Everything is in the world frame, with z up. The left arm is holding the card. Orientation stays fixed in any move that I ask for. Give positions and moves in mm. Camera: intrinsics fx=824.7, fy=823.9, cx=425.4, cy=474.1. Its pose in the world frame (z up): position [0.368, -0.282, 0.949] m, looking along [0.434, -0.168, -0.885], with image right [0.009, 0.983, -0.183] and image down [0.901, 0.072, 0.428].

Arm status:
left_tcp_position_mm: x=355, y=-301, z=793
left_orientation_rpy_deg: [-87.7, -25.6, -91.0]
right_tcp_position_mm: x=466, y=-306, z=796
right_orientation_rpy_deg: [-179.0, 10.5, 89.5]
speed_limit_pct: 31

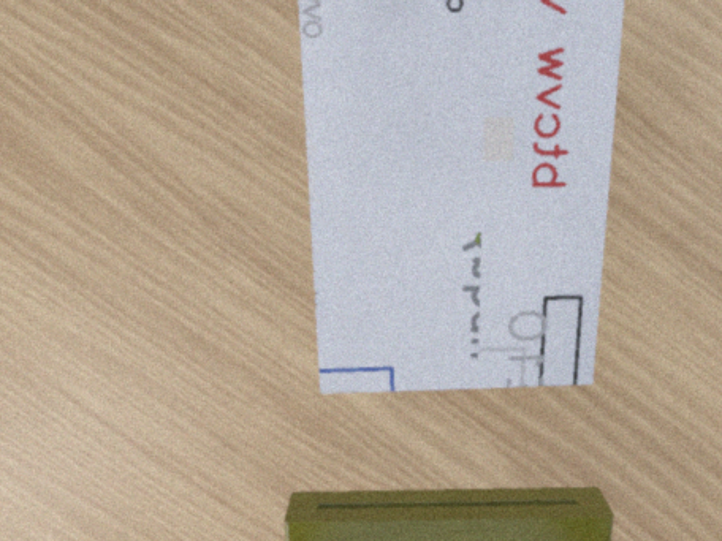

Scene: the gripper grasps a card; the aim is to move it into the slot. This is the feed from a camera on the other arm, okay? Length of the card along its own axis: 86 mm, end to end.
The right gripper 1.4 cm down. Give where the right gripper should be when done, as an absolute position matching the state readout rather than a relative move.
x=466, y=-306, z=782

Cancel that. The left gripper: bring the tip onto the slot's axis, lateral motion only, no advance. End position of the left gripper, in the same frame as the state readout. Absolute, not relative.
x=355, y=-303, z=790
